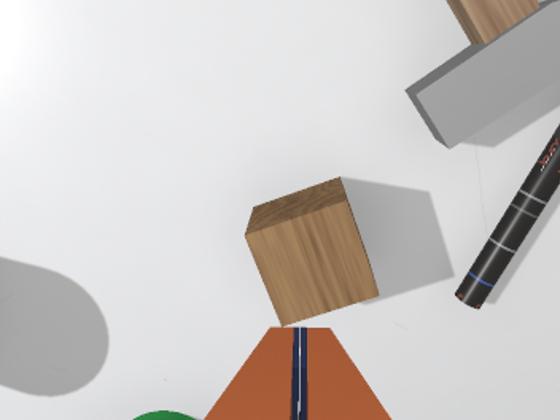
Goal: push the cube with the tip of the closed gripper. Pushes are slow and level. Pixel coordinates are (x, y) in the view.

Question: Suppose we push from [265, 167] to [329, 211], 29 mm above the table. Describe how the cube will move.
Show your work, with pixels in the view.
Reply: In the view, it goes mostly right.
The center of mass is at [312, 248].
The push's line passes above the center of mass.
Pushing right, above the center of mass, turns it clockwise.
Answer: It slides, and turns clockwise by about 25° (seen from above).
